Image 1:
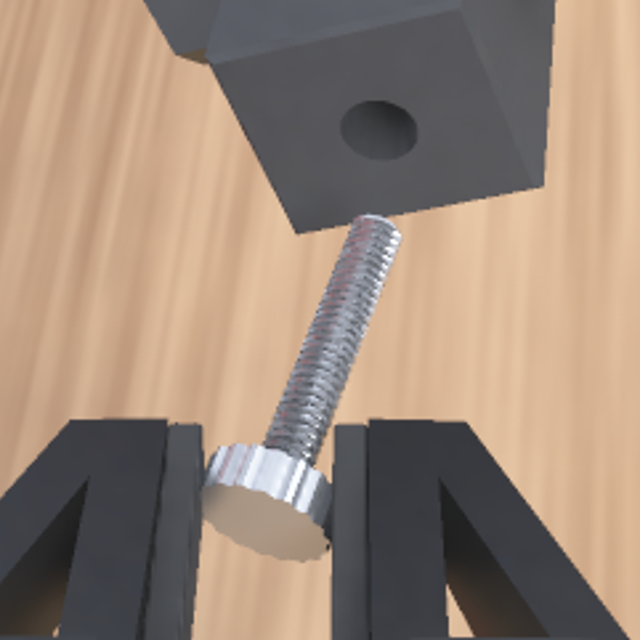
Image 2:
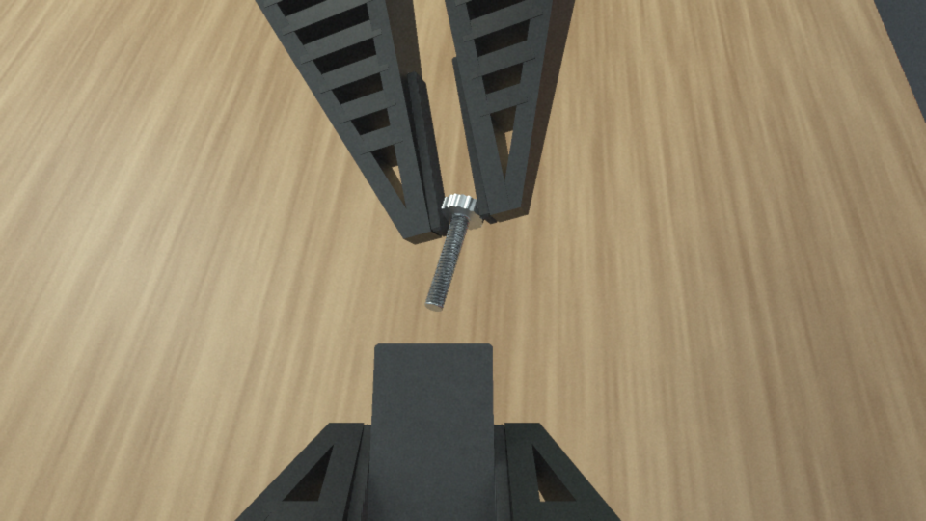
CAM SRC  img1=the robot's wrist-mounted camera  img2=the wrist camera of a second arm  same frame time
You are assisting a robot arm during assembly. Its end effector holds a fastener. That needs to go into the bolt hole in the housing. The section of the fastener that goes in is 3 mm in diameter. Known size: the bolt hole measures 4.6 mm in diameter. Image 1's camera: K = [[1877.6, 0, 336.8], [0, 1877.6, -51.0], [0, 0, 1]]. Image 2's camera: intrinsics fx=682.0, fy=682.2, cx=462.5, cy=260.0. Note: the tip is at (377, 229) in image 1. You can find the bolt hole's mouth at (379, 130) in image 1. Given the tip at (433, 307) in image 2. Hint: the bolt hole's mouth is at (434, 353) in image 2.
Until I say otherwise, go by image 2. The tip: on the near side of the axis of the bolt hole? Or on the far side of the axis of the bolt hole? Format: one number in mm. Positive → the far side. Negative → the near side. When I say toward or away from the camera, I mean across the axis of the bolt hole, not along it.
1.2
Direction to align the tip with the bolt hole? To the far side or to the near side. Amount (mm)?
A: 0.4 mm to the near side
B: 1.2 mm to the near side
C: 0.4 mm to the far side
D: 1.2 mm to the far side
B
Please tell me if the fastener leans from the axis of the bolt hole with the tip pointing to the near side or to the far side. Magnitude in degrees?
near side, 6.3°
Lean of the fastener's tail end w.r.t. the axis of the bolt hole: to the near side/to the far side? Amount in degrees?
far side, 6.3°
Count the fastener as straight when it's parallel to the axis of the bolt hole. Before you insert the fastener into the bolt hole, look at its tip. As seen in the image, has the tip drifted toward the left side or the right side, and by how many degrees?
The left side, 15.6 degrees
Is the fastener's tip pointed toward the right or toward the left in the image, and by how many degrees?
Toward the left, 15.6°
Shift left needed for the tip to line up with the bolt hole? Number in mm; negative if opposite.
-0.3
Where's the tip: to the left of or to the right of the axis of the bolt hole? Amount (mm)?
left, 0.3 mm
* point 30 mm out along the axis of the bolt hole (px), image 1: (304, 559)
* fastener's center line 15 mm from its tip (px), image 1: (284, 465)
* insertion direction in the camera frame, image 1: [0.13, -0.57, 0.81]
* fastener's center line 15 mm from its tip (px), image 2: (459, 223)
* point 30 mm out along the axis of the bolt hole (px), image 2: (437, 167)
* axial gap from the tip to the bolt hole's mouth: 7.2 mm
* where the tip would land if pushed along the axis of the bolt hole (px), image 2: (432, 355)
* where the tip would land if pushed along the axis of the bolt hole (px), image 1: (392, 144)
